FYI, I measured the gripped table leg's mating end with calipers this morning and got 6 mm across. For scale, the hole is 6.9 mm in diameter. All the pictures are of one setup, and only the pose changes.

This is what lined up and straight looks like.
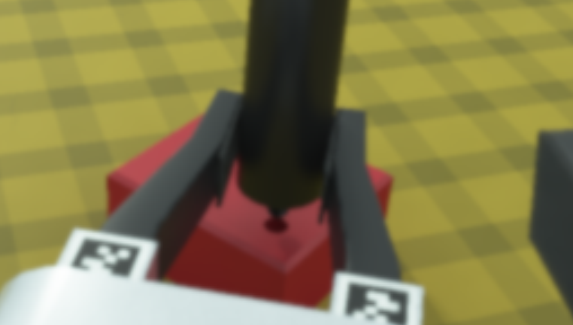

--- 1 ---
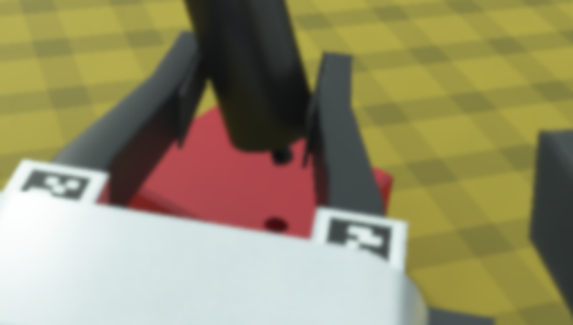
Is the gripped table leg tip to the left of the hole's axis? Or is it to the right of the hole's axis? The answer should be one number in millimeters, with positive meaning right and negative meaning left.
0

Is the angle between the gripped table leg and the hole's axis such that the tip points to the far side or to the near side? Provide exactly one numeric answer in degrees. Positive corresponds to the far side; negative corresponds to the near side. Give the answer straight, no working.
-3
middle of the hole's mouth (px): (276, 225)
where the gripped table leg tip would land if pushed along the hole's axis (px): (276, 225)
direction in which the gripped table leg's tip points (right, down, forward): [0.26, 0.85, 0.45]
